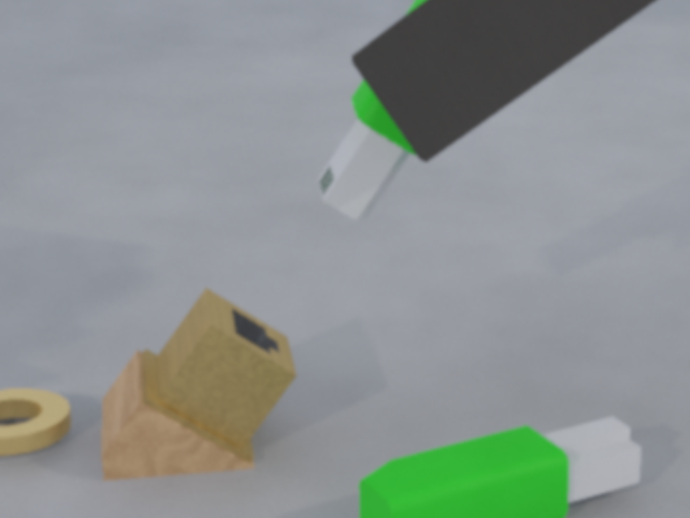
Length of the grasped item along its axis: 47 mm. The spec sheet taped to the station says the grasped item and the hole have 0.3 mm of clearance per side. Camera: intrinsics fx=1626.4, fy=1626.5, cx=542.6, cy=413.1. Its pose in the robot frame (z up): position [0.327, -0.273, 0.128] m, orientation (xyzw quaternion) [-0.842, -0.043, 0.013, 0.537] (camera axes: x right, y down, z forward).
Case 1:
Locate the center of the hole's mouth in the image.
[250, 330]

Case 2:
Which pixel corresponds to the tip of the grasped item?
[336, 200]

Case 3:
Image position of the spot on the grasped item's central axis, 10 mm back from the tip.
[367, 153]

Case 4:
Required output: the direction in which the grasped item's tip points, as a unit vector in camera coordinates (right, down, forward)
[-0.57, 0.78, 0.26]

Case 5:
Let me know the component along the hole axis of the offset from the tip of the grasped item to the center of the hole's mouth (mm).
27

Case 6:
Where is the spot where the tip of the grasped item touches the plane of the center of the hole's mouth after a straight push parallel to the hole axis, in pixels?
[247, 323]

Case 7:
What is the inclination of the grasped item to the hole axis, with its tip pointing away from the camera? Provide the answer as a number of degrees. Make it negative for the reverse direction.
+3

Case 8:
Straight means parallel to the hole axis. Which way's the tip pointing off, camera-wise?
Away from the camera.

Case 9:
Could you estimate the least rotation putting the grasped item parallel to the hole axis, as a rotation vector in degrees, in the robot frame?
[-2, 2, 1]

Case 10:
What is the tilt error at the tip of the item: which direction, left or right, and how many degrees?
Right, 2°

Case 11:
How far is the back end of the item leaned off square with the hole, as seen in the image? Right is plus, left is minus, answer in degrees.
-2°

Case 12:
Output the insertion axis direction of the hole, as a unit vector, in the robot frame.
[-0.57, -0.19, -0.80]

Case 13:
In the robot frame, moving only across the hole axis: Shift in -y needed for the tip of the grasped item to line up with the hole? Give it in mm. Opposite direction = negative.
+3

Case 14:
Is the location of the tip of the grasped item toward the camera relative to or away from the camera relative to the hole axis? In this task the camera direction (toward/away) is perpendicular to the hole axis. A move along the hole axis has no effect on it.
away

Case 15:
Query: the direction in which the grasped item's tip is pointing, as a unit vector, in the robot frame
[-0.54, -0.14, -0.83]
